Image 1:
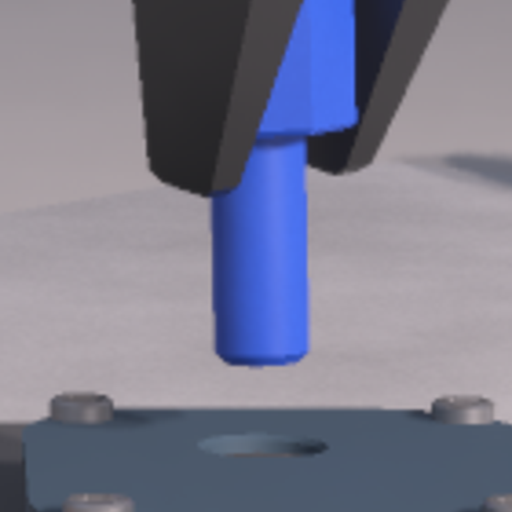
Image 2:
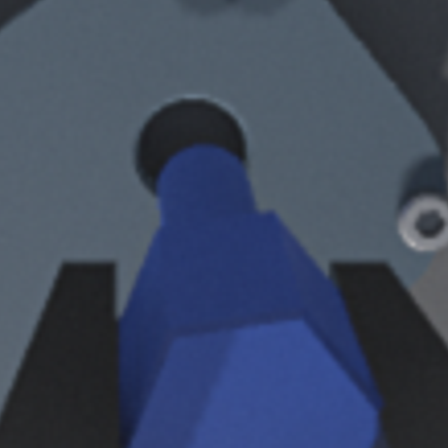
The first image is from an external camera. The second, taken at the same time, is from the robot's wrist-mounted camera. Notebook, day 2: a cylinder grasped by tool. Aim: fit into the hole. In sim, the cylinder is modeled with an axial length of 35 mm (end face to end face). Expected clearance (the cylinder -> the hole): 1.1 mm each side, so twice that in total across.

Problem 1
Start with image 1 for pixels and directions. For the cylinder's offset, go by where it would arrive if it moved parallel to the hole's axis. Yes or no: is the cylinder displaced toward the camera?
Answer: No
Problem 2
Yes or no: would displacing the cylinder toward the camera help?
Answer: Yes
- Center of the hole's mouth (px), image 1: [262, 445]
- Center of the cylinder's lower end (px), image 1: [262, 362]
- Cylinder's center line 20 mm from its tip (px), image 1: [257, 138]
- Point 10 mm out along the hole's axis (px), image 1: [265, 335]
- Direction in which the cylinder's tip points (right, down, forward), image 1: [0.01, 0.99, 0.11]
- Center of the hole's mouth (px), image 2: [192, 152]
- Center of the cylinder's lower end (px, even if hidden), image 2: [203, 186]
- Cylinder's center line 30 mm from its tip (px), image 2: [244, 389]
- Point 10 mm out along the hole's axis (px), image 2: [200, 207]
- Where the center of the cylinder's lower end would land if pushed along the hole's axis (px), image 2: [197, 146]
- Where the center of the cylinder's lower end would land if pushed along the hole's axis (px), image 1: [260, 444]
